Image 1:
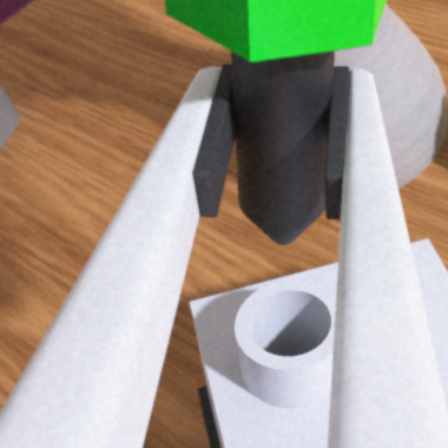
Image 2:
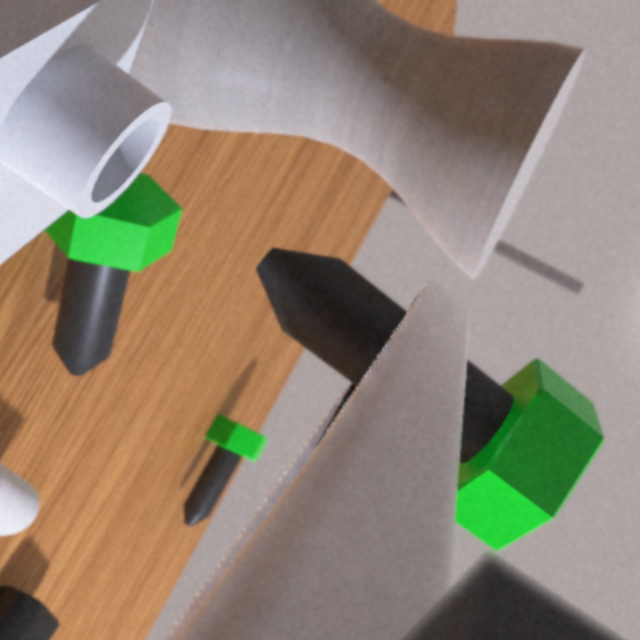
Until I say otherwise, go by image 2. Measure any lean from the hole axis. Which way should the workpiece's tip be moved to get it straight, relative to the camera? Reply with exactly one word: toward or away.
away
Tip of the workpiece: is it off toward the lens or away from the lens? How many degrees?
Toward the lens, 2°
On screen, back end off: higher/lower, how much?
Lower, 2°
